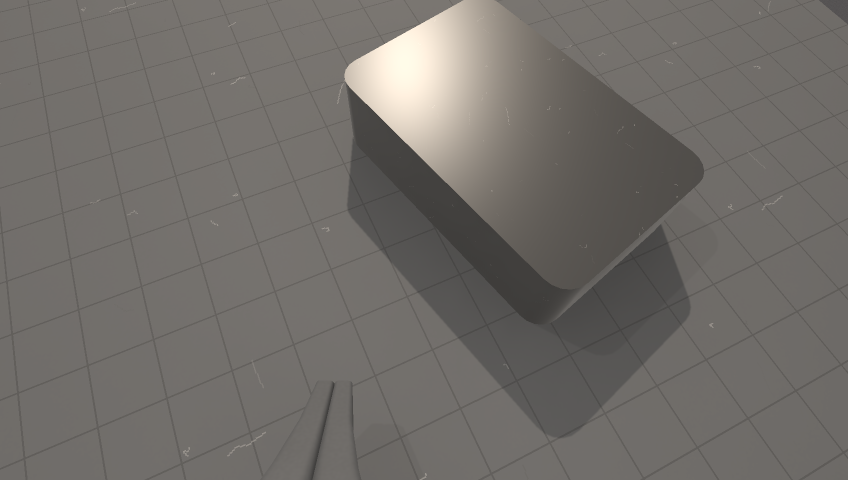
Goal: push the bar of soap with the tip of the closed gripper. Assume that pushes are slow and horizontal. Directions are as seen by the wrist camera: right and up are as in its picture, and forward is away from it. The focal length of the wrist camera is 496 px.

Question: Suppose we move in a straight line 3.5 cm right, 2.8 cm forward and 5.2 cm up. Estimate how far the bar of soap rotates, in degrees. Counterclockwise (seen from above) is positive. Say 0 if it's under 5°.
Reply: 0
